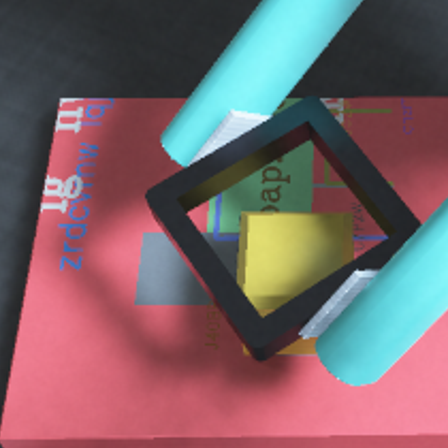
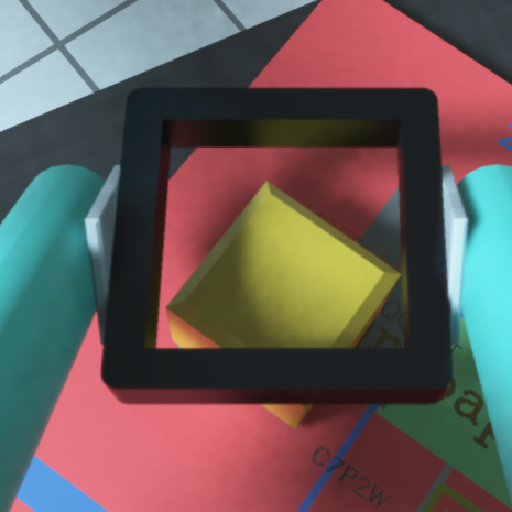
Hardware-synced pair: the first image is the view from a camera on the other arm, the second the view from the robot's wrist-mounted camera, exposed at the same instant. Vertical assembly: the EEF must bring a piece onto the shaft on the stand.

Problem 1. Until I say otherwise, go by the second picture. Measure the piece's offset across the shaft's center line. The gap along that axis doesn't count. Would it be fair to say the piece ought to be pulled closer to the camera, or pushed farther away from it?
pulled
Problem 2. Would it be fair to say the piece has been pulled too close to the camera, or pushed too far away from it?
pushed
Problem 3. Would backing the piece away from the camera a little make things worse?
Yes
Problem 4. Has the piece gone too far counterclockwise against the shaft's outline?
Yes
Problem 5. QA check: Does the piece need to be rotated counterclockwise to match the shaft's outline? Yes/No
No
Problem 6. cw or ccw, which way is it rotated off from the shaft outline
ccw
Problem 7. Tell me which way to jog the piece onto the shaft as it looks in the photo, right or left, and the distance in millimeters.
Right, 1.4 millimeters
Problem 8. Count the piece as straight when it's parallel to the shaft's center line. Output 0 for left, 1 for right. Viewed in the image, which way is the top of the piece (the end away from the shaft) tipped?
0
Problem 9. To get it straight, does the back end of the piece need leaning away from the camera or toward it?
Toward the camera
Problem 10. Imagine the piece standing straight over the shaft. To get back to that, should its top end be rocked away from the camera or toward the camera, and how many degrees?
Toward the camera, 4 degrees.
